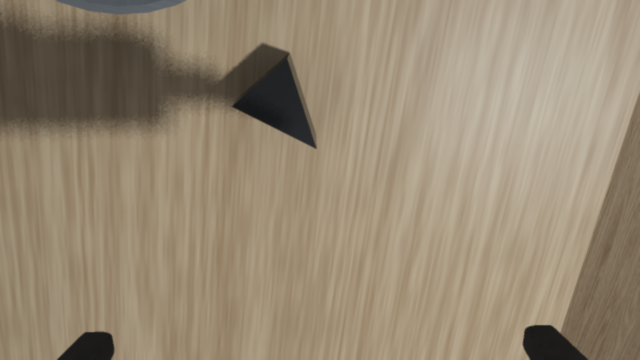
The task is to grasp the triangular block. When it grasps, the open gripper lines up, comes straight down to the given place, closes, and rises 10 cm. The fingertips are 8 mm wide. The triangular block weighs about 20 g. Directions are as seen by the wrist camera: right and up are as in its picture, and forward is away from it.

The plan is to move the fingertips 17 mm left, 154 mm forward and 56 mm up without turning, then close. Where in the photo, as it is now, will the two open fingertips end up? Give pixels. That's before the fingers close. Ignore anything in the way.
(195, 154) and (383, 151)

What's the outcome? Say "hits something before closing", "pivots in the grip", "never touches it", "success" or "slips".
never touches it

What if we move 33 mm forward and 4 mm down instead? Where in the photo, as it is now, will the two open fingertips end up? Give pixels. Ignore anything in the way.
(155, 321) and (482, 316)

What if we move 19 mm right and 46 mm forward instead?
(223, 300) and (526, 296)

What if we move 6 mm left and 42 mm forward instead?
(147, 303) and (456, 298)

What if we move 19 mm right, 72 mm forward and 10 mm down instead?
(234, 310) and (498, 306)

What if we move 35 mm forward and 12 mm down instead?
(157, 344) and (480, 340)

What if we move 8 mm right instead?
(145, 343) and (555, 337)
